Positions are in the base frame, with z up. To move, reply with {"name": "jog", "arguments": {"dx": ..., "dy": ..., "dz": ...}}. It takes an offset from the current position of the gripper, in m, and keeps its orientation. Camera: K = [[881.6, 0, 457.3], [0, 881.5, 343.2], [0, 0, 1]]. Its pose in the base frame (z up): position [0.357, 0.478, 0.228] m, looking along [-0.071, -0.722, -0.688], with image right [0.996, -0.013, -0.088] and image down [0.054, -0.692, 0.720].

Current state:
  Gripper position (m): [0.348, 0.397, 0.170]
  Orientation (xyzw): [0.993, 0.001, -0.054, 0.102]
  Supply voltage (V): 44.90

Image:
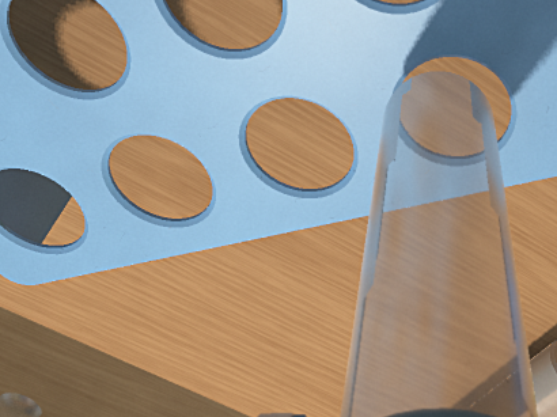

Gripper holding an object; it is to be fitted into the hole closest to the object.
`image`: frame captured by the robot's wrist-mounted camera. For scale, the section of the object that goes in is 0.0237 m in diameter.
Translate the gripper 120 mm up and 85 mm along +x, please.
{"name": "jog", "arguments": {"dx": 0.085, "dy": 0.000, "dz": 0.120}}
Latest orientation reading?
[0.993, 0.001, -0.054, 0.102]
